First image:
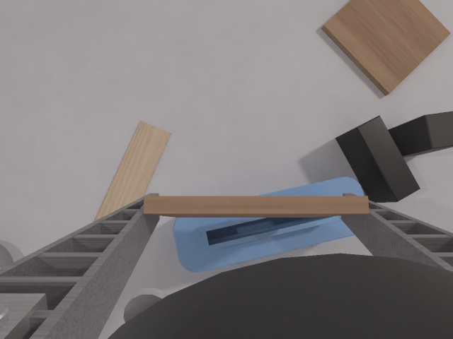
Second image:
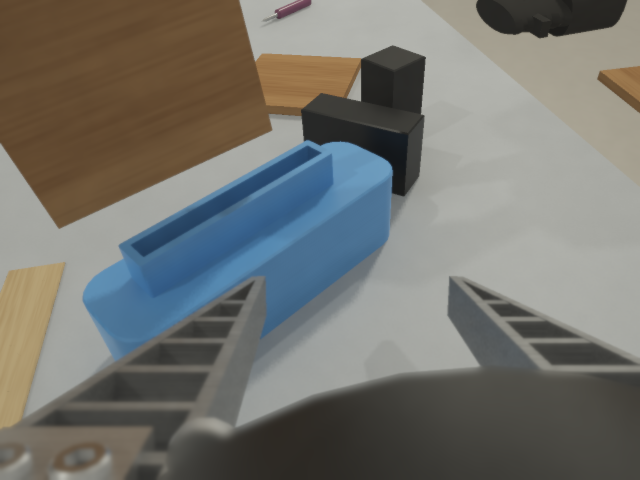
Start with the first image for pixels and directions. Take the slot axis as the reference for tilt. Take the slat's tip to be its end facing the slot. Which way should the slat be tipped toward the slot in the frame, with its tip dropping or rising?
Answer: rising
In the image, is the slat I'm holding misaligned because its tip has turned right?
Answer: Yes
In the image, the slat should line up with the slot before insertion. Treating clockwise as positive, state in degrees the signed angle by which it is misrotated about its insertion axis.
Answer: +12°
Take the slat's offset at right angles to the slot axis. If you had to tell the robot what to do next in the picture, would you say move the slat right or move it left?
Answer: I'd say move it right.
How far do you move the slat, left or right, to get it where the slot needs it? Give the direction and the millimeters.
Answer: 16.8 mm right
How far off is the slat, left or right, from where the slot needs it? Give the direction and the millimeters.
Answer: 16.8 mm left
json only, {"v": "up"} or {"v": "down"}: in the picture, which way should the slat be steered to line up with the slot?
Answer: {"v": "down"}
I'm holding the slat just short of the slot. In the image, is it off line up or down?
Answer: up
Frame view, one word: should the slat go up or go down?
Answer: down
